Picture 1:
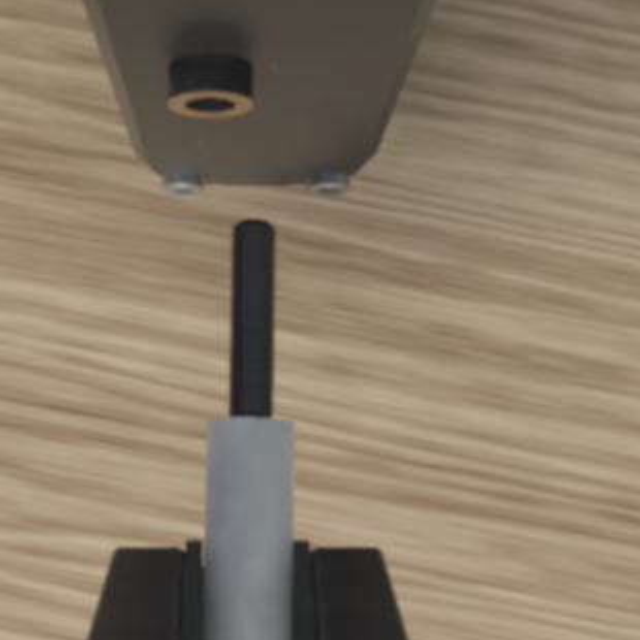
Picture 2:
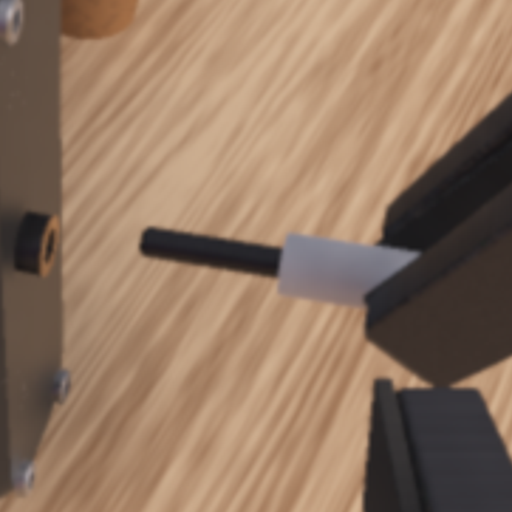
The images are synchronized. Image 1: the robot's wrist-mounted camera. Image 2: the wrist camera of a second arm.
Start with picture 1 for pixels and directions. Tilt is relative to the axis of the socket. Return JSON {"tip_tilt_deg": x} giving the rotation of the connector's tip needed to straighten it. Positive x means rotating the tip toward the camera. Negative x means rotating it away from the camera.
{"tip_tilt_deg": 3}

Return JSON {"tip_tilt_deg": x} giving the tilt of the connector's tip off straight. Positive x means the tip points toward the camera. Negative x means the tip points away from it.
{"tip_tilt_deg": -3}

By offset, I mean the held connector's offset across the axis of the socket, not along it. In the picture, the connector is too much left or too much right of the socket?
Too much right

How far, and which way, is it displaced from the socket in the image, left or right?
4 mm right
